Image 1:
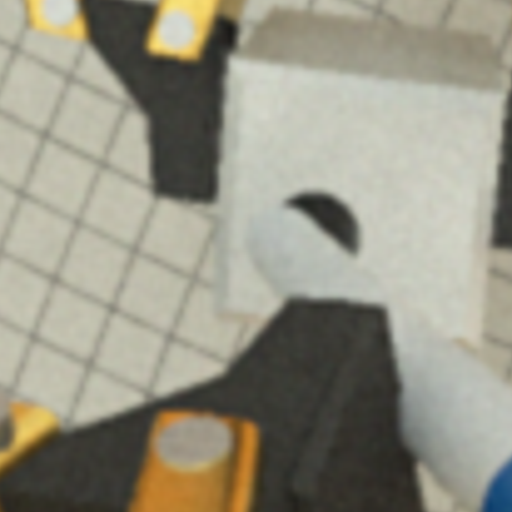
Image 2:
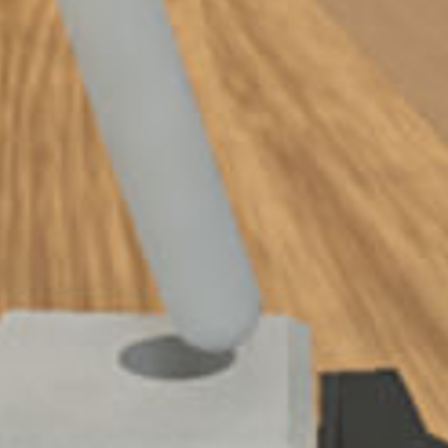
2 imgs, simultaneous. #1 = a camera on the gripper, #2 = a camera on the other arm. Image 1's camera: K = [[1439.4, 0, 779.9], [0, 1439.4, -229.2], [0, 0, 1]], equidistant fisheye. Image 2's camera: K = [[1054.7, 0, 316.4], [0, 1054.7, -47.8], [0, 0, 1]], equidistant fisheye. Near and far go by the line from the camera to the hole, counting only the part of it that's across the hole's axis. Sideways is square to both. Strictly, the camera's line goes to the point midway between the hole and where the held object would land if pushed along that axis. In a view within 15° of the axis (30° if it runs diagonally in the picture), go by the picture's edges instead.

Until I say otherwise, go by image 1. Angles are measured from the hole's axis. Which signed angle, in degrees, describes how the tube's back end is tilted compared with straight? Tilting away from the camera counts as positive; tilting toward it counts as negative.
-11°
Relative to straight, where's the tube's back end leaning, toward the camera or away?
It's leaning toward the camera.
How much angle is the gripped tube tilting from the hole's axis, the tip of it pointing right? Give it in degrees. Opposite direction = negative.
-14
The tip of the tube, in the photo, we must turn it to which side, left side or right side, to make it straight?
right
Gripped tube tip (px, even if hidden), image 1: (275, 236)
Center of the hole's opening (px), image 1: (315, 235)
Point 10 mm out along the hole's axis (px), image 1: (309, 259)
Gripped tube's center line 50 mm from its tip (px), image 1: (376, 339)
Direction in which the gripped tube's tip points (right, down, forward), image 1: [-0.50, 0.12, 0.86]
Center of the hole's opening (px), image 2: (177, 356)
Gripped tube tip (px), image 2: (228, 343)
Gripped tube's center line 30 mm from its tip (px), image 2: (124, 45)
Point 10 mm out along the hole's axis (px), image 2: (173, 256)
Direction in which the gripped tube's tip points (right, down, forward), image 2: [0.28, 0.95, 0.15]
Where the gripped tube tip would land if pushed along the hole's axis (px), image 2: (229, 355)
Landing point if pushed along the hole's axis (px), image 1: (276, 233)
